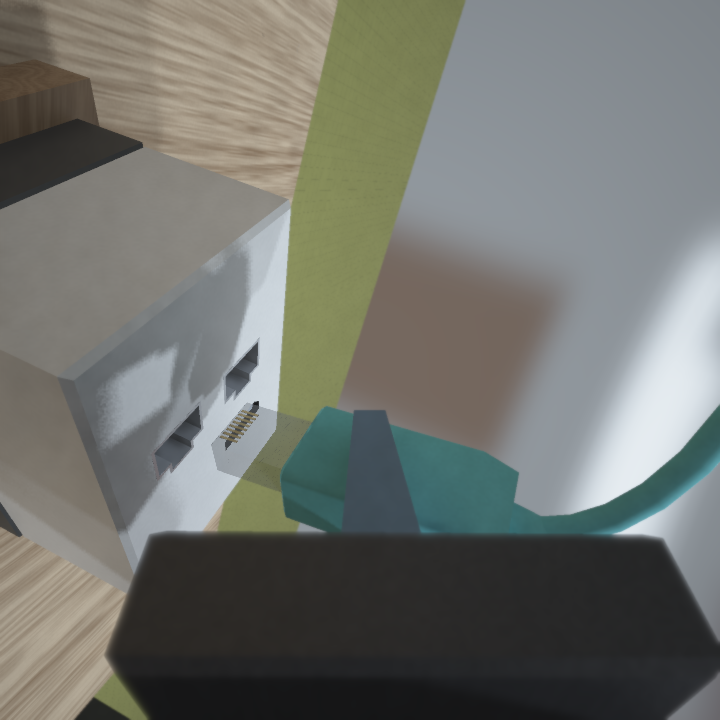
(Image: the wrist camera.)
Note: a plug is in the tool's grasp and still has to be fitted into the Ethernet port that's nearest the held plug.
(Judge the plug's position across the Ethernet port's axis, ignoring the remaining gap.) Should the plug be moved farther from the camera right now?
No
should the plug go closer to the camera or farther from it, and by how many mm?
closer to the camera, 1 mm
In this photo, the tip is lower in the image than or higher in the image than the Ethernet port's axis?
Higher
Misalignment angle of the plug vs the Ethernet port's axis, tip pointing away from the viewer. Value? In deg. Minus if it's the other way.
+8
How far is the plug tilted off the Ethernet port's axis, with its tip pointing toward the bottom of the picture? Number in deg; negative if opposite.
+6
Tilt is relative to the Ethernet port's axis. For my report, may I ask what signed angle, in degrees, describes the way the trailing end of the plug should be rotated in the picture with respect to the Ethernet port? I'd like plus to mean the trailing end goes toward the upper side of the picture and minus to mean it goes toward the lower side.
-6°
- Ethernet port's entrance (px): [179, 440]
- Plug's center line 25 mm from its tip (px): [357, 476]
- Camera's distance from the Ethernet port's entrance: 9.8 cm
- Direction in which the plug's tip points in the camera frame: [-0.93, -0.24, 0.27]
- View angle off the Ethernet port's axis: 65°
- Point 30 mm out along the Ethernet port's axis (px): [326, 510]
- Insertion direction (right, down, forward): [-0.91, -0.38, 0.17]
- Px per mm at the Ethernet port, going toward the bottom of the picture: 5.7
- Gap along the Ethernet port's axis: 0.008 m
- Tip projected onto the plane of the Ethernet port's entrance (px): [194, 417]
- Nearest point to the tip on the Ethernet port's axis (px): [216, 458]
